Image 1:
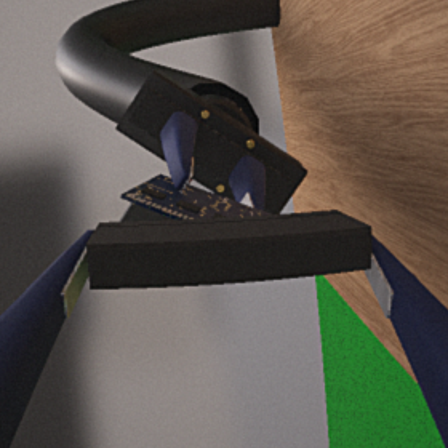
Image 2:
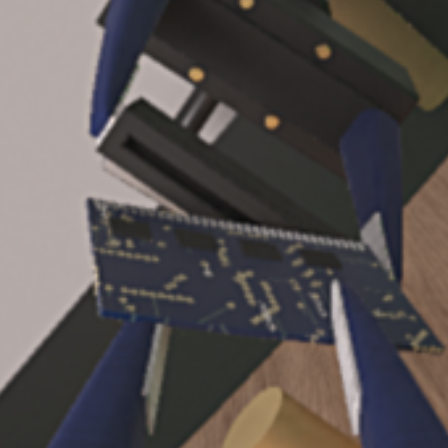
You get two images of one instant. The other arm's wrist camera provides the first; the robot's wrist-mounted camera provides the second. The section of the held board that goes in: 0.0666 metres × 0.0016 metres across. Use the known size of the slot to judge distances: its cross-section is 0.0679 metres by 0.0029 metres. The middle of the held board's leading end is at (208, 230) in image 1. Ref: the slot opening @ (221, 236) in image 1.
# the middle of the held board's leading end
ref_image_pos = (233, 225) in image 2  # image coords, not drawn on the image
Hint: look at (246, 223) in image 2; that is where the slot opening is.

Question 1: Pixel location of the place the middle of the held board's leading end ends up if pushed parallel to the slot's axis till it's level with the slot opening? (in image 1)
(211, 236)
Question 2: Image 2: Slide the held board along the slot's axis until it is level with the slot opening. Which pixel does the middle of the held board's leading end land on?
(234, 216)
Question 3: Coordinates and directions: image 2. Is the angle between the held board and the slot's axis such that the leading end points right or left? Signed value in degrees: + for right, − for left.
-13
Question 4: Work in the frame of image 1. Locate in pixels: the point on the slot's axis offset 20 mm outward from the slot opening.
(214, 224)
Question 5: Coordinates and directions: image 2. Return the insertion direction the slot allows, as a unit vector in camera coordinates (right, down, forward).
[-0.02, -0.08, 1.00]
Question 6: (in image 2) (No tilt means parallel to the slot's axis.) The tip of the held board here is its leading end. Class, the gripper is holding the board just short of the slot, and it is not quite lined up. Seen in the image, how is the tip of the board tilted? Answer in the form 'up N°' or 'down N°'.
up 14°
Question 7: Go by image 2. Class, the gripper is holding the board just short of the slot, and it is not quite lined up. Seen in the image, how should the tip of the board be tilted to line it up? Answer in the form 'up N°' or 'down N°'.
down 14°
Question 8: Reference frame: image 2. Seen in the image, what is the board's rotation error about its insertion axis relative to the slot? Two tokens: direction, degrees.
anticlockwise 20
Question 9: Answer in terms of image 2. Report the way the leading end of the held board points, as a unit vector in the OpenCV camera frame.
[-0.25, -0.31, 0.92]
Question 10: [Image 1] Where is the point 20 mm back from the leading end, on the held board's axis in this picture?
(220, 215)
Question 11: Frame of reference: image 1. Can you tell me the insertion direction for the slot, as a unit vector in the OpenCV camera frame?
[0.13, -0.04, -0.99]
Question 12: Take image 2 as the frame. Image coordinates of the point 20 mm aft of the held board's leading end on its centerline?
(253, 269)
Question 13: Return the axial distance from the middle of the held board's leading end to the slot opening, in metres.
0.0095
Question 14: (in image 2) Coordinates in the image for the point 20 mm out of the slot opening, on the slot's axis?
(245, 245)
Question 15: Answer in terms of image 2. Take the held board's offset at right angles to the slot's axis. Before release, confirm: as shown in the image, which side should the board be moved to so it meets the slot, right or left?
Right
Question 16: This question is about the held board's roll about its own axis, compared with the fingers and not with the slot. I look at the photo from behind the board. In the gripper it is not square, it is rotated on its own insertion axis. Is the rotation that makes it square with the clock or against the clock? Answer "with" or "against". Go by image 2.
against
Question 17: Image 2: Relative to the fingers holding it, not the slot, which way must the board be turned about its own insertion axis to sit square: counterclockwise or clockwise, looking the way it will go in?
Counterclockwise
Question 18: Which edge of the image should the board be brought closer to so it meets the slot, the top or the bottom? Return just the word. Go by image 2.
bottom
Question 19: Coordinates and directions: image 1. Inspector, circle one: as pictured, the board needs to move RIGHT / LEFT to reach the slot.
Right
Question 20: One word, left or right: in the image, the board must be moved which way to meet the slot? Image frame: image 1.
right
